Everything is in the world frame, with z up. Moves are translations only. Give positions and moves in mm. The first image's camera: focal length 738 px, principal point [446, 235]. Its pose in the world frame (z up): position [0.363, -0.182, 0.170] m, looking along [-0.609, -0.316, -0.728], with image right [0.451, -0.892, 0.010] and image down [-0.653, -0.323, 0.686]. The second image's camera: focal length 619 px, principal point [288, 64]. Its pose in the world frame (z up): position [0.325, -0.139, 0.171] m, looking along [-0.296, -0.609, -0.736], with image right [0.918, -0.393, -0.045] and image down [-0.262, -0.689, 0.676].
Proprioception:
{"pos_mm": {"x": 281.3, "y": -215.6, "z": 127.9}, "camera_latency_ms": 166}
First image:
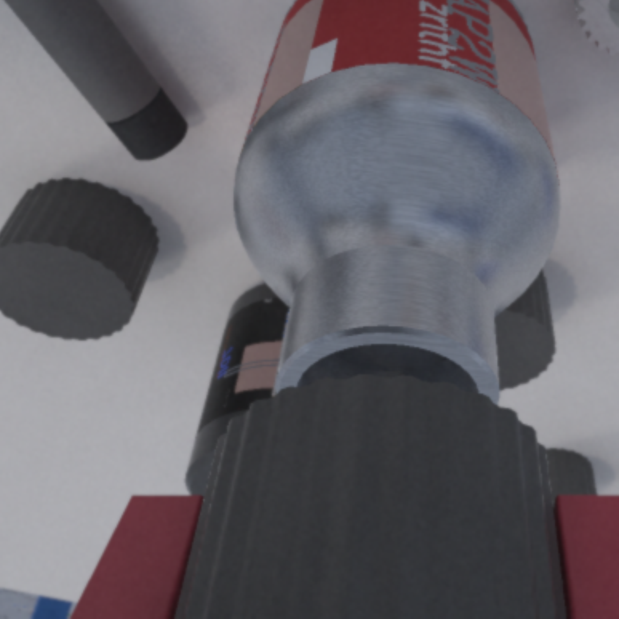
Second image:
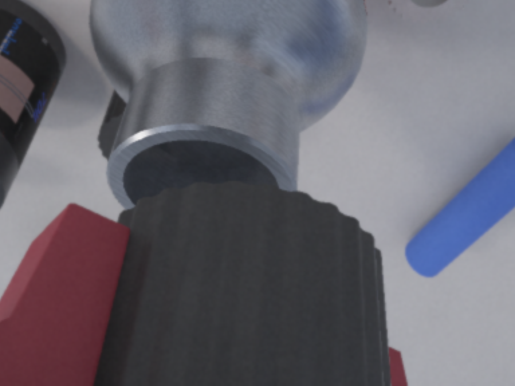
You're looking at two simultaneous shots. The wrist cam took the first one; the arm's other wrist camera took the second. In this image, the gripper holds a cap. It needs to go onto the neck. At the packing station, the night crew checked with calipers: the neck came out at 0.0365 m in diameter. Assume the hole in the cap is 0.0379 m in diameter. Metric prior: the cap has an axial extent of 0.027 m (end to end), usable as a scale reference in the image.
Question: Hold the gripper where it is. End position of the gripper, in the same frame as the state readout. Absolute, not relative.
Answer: {"x": 281.3, "y": -215.6, "z": 127.9}
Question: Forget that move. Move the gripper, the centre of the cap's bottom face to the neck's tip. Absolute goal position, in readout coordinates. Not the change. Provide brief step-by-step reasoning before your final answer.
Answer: Now at {"x": 281.3, "y": -215.6, "z": 127.9}
Move by {"x": -14.0, "y": -5.8, "z": -20.9}
x: 281.3 - 14.0 = 267.3
y: -215.6 - 5.8 = -221.4
z: 127.9 - 20.9 = 107.0
=> {"x": 267.3, "y": -221.4, "z": 107.0}
